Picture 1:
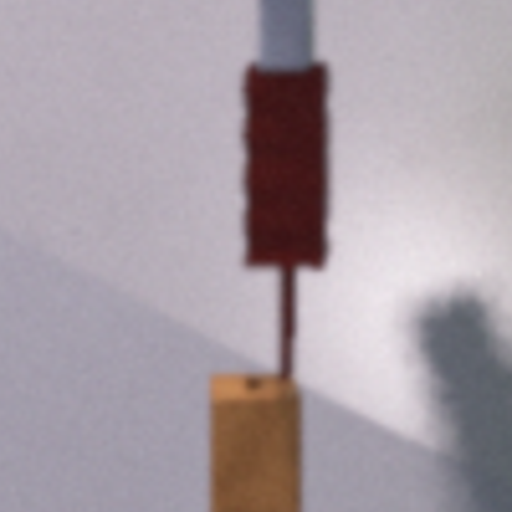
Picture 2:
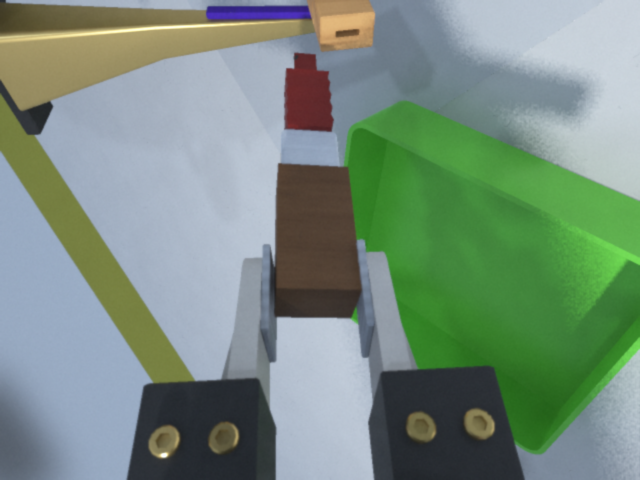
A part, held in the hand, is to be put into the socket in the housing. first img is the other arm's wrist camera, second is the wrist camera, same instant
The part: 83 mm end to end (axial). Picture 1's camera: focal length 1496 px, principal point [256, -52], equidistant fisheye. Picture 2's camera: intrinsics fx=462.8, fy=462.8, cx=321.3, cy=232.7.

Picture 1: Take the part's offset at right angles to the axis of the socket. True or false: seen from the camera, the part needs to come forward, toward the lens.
False

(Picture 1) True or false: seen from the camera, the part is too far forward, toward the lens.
True

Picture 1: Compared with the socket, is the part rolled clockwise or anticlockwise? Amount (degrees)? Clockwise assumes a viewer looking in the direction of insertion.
Clockwise, 8°

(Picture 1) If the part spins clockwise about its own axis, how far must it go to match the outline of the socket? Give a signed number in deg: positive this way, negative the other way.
-8

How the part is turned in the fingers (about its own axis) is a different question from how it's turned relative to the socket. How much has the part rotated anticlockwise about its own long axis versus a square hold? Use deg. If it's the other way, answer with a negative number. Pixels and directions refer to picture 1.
-8

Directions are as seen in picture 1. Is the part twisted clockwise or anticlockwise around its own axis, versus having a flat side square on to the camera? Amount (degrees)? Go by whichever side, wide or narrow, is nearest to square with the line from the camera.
Unclear from this view: somewhere between 10° clockwise and 33° anticlockwise. I'd look again from closer, or from another side.

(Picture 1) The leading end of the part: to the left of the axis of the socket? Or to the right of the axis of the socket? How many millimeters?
Right, 4.0 mm

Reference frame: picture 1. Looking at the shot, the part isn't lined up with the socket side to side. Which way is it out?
Right

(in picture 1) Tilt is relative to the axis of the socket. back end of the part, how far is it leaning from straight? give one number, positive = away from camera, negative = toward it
-6°

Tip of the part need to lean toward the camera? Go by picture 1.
Yes
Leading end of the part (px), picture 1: [287, 374]
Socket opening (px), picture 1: [254, 385]
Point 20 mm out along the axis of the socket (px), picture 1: [253, 228]
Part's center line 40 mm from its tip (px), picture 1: [287, 34]
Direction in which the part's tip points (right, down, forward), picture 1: [0.00, 1.00, 0.00]
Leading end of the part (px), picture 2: [304, 55]
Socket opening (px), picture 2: [347, 33]
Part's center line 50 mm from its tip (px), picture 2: [310, 177]
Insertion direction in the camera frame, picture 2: [-0.16, -0.79, 0.59]
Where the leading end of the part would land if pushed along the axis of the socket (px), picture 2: [303, 48]
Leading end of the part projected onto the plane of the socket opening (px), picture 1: [287, 405]

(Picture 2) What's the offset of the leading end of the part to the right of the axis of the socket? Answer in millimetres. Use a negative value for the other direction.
-14.0

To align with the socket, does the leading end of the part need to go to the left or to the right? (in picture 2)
Right
